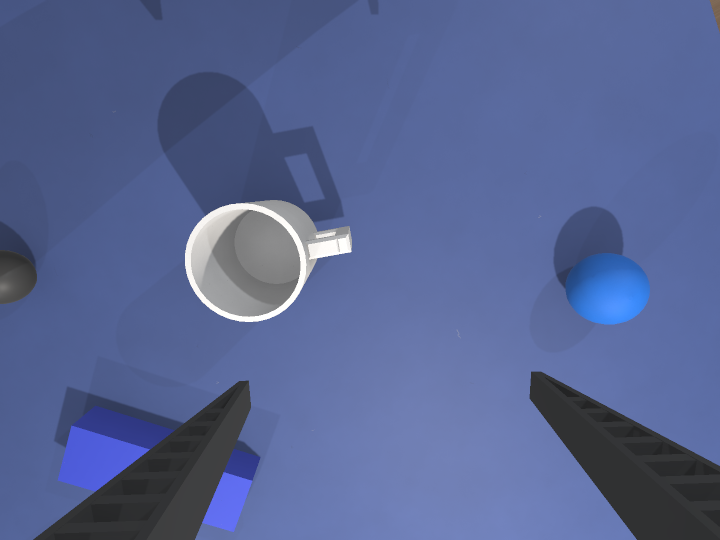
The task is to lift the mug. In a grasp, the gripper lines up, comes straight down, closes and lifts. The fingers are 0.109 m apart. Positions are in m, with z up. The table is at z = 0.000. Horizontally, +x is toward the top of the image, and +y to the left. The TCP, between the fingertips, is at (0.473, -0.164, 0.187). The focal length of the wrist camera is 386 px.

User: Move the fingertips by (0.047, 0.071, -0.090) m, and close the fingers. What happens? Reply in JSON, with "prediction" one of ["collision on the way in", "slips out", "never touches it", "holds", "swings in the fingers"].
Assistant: {"prediction": "never touches it"}
